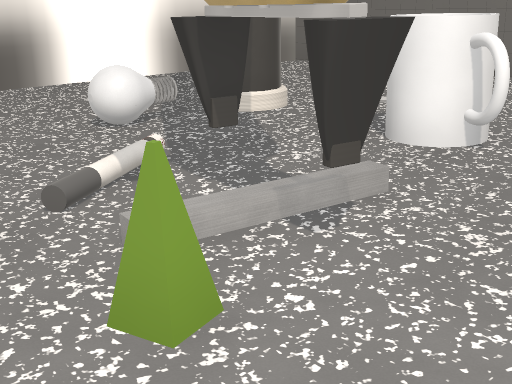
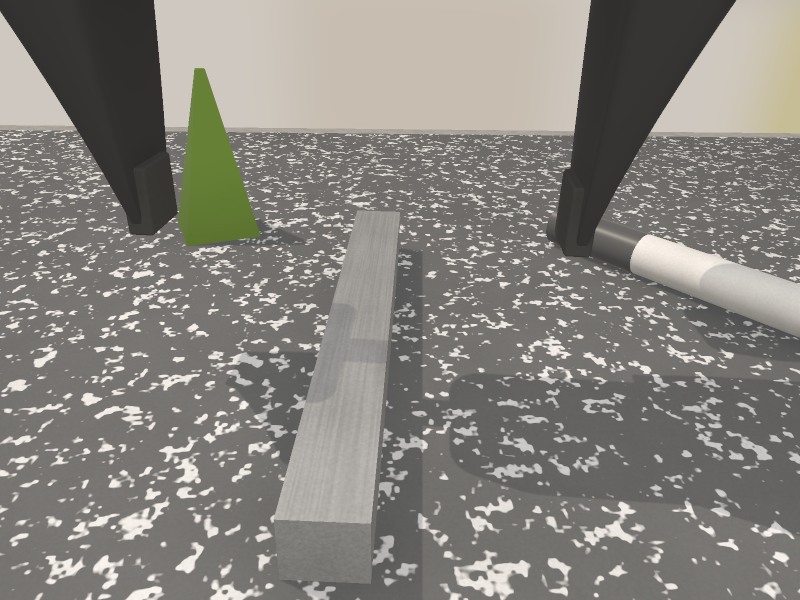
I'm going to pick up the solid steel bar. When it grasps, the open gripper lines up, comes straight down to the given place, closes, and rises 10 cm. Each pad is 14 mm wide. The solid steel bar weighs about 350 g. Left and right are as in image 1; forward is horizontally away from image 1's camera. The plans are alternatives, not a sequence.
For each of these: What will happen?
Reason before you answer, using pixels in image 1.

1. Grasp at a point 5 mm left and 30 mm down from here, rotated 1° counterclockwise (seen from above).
Open fingertips: (218, 174) and (326, 223)
Their height above the table: 10 mm
Way in: clear.
The fingers overlap it by 6 mm from their tips.
Width at the pads: 17 mm
Once gripped, the pads press on it head-on.
Weight: about 350 g
Center of mass: (269, 201), 1 mm horizontally from the middle of where it's gripped
The pads can hold that.
Answer: It's held firmly, and lifts cleanly.

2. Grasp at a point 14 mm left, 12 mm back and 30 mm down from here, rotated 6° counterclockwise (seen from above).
Open fingertips: (195, 183) and (318, 231)
Their height above the table: 10 mm
Way in: clear.
The fingers overlap it by 6 mm from their tips.
Width at the pads: 17 mm
Once gripped, the pads press on it head-on.
Weight: about 350 g
Center of mass: (269, 201), 15 mm horizontally from the middle of where it's gripped
The pads can hold that.
Answer: It's held firmly, and lifts cleanly.

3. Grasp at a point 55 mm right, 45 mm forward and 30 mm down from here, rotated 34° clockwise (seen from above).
Open fingertips: (372, 198) and (353, 151)
Their height above the table: 10 mm
Way in: clear.
The fingers overlap it by 6 mm from their tips.
Width at the pads: 28 mm
Once gripped, the pads press on it about 10° from head-on.
Weight: about 350 g
Center of mass: (269, 201), 69 mm horizontally from the middle of where it's gripped
That's more twist than the pads can resist.
Answer: It swings in the fingers, since they grip too far from its center of mass.

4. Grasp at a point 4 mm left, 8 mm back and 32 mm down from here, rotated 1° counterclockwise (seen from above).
Open fingertips: (220, 180) and (330, 232)
Their height above the table: 8 mm
Way in: clear.
The fingers overlap it by 7 mm from their tips.
Width at the pads: 17 mm
Once gripped, the pads press on it head-on.
Weight: about 350 g
Center of mass: (269, 201), 3 mm horizontally from the middle of where it's gripped
The pads can hold that.
Answer: It's held firmly, and lifts cleanly.

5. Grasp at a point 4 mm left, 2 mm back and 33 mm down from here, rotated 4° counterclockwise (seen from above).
Open fingertips: (216, 181) and (332, 230)
Their height above the table: 7 mm
Way in: clear.
The fingers overlap it by 9 mm from their tips.
Width at the pads: 17 mm
Once gripped, the pads press on it head-on.
Weight: about 350 g
Center of mass: (269, 201), 1 mm horizontally from the middle of where it's gripped
The pads can hold that.
Answer: It's held firmly, and lifts cleanly.

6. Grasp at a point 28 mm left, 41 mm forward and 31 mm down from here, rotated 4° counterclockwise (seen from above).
Open fingertips: (184, 161) and (278, 198)
Their height above the table: 9 mm
Way in: a finger hits the solid steel bar at (297, 187).
Answer: A finger hits the solid steel bar on the way in.

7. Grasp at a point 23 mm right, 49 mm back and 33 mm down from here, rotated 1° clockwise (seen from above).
Open fingertips: (268, 204) and (406, 274)
Their height above the table: 7 mm
Way in: a finger hits the solid steel bar at (249, 187).
Answer: A finger hits the solid steel bar on the way in.

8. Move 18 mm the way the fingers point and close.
Open fingertips: (227, 155) and (336, 199)
Their height above the table: 22 mm
Way in: clear.
Between the pads: nothing. They close 6 mm short of it.
Answer: The fingers miss it, and close on air.
